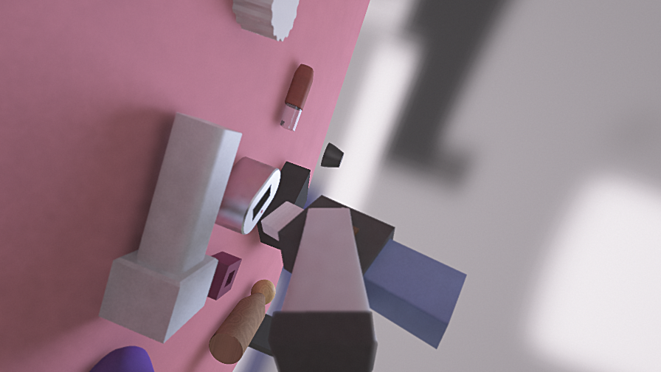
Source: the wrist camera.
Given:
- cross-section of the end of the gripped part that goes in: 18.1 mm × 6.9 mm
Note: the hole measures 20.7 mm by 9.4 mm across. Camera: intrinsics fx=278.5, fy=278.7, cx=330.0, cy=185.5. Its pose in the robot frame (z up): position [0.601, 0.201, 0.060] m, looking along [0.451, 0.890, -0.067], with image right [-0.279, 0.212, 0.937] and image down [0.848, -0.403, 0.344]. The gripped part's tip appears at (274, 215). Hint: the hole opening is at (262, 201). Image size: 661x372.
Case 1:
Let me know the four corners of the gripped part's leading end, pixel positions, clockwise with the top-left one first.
(261, 220), (285, 201), (287, 211), (263, 230)
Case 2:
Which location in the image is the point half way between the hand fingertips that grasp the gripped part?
(329, 232)
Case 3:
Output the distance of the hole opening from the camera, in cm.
14.9 cm
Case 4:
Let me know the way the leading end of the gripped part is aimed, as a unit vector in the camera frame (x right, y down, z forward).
[-0.82, -0.34, 0.47]
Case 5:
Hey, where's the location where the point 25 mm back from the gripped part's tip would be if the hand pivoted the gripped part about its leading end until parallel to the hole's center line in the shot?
(321, 233)
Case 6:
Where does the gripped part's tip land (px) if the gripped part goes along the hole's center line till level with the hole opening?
(257, 208)
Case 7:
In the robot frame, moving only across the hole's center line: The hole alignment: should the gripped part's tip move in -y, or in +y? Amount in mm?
+y, 5.7 mm
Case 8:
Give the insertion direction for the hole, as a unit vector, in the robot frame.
[0.00, 0.00, -1.00]
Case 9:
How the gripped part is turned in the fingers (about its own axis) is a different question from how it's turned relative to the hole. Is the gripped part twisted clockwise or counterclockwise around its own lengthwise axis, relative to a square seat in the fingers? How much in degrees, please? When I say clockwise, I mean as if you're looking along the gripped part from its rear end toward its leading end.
clockwise, 0.5 degrees
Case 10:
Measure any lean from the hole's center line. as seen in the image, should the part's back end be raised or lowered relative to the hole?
it should be raised.
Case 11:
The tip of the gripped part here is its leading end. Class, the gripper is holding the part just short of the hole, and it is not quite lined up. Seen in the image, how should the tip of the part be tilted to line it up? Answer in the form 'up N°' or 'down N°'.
down 5.6°
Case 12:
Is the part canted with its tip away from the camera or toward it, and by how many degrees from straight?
Tip away from the camera, 23.7°
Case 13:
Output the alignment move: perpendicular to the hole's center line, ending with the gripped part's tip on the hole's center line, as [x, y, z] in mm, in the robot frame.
[-1.1, 5.7, 0.0]
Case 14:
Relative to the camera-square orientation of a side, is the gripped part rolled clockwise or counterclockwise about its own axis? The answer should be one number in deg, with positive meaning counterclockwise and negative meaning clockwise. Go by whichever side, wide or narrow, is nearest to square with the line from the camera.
-35.7
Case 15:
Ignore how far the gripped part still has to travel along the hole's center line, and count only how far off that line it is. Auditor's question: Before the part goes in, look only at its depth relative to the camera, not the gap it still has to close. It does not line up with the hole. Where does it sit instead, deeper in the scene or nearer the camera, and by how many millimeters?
Nearer the camera, 4.0 mm
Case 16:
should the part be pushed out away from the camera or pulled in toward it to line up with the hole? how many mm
pushed out away from the camera, 4.0 mm
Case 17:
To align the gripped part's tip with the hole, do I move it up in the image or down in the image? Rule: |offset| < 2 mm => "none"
up
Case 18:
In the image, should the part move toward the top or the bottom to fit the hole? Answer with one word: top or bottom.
top
